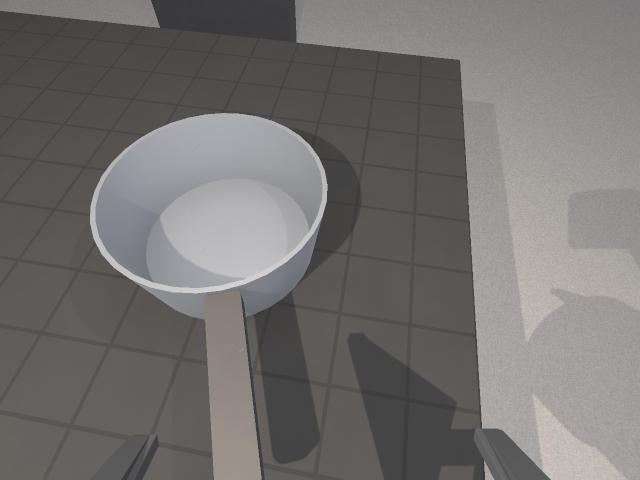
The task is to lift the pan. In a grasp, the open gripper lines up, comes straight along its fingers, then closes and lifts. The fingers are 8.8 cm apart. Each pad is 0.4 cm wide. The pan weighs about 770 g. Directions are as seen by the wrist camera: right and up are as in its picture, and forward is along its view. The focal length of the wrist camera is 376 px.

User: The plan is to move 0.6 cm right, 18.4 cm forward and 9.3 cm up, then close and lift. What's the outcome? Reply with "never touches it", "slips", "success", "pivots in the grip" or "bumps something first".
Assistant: pivots in the grip
